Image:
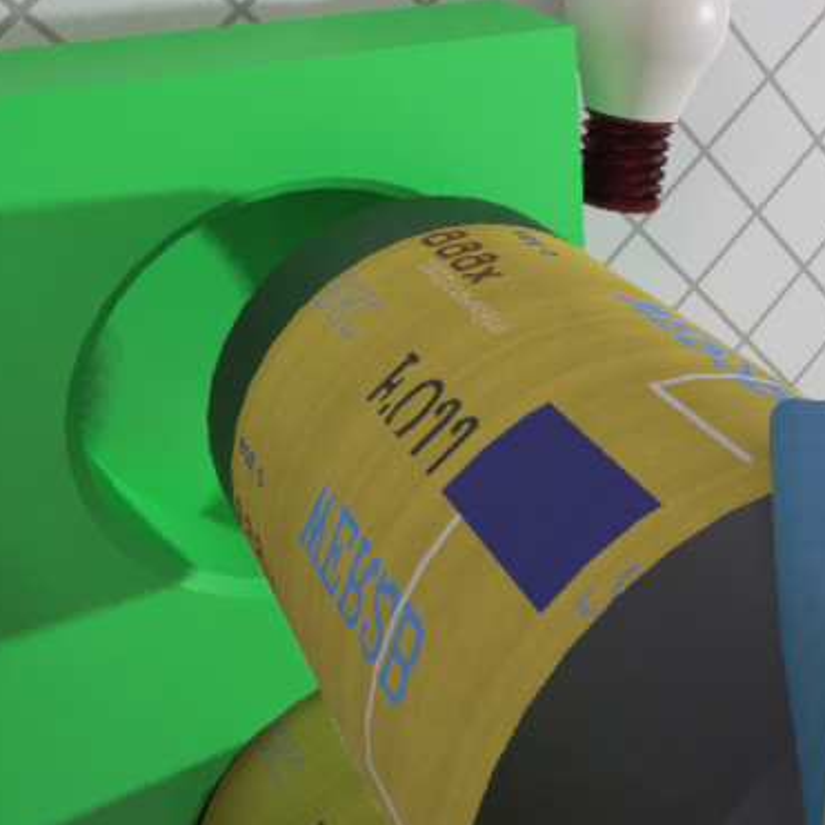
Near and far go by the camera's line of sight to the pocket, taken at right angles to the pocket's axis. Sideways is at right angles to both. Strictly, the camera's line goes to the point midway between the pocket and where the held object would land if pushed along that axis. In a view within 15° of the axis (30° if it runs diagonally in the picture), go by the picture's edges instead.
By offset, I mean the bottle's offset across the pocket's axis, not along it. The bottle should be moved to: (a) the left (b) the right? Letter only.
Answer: a
